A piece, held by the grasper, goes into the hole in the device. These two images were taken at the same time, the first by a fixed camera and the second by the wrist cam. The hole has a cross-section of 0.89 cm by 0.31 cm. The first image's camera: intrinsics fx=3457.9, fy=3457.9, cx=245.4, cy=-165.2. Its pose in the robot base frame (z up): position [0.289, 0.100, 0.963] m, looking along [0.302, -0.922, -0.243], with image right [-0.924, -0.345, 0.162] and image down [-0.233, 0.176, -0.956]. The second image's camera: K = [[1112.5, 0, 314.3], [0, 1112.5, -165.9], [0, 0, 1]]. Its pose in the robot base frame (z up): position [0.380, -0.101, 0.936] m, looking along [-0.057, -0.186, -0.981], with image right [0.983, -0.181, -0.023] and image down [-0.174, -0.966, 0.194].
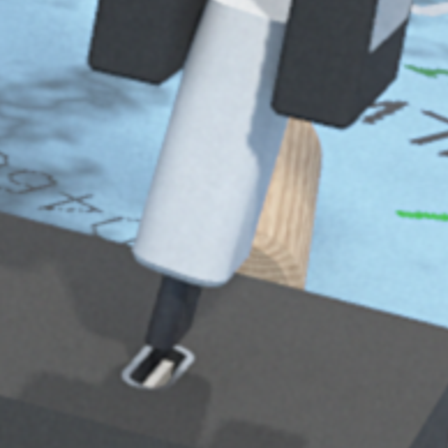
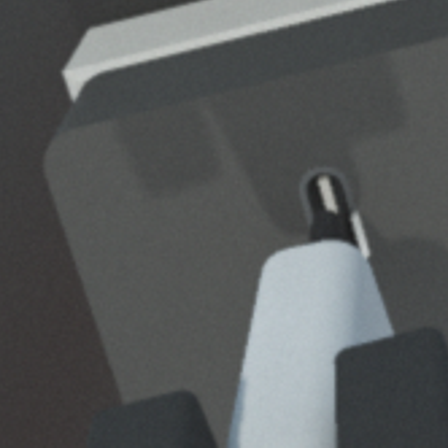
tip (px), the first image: [166, 336]
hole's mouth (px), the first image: [158, 366]
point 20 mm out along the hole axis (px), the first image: [197, 136]
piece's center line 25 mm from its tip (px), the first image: [249, 50]
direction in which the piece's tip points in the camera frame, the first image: [-0.27, 0.94, 0.19]
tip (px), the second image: [338, 250]
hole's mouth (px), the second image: [333, 221]
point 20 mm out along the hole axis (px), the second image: [331, 386]
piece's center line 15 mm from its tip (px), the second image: [322, 393]
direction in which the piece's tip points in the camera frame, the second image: [0.09, -0.29, 0.95]
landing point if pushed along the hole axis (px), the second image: [338, 235]
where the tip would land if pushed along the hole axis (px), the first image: [162, 361]

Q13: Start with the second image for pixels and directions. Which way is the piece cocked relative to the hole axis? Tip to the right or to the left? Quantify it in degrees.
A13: right, 4°

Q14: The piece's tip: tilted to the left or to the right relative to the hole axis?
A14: right

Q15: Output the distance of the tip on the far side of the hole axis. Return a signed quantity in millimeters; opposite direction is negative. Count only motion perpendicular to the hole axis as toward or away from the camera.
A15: 1.3

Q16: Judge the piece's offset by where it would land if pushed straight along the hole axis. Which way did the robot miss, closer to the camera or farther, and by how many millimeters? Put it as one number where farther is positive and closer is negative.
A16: +1.3 mm

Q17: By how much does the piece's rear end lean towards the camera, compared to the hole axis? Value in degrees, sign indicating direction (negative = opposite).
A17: -6

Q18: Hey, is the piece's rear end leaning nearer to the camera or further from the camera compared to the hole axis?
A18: further

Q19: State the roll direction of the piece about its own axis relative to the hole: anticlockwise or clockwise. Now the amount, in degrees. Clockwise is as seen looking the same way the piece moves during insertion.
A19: anticlockwise, 2°

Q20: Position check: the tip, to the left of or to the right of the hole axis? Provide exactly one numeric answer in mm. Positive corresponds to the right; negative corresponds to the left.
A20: 0.4
